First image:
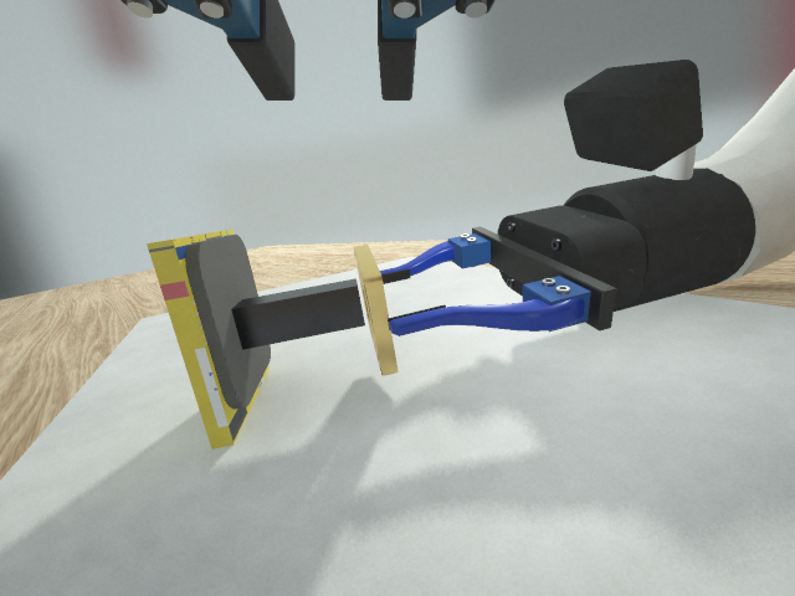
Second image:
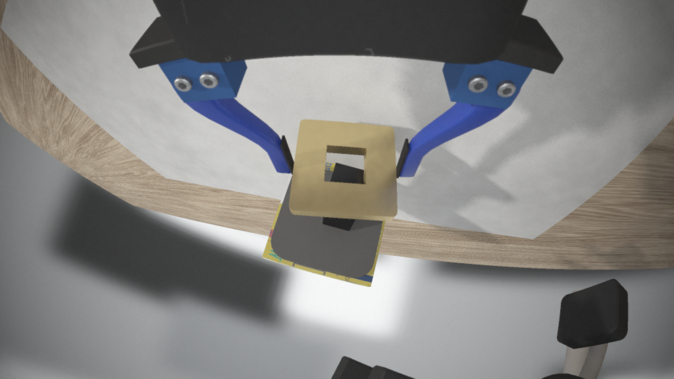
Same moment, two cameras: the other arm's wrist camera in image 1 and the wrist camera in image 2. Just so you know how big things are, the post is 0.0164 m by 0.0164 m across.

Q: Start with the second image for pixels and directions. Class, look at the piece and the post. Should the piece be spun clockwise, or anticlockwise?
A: clockwise

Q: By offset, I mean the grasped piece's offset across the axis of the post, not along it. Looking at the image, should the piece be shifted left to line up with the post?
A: No

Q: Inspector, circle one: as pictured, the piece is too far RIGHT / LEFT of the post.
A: Left

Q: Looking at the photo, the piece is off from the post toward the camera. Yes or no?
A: No
